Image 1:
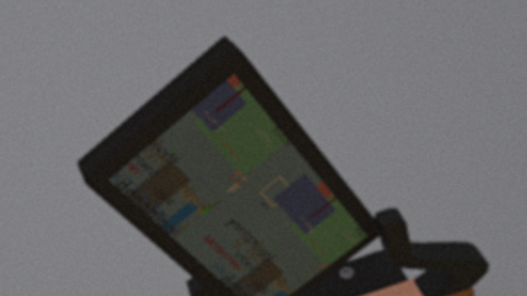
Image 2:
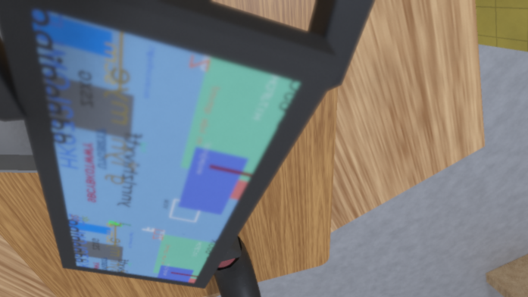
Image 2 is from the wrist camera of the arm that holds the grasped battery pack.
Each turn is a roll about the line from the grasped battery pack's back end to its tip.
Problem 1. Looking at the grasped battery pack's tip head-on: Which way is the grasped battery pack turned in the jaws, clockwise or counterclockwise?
counterclockwise
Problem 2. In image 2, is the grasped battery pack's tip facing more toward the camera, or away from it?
away
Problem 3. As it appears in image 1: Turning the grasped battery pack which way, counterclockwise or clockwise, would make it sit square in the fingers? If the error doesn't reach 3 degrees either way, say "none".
clockwise
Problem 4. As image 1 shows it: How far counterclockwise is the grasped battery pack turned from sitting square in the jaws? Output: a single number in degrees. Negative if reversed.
11
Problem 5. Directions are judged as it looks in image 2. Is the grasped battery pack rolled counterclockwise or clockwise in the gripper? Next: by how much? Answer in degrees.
clockwise, 11 degrees
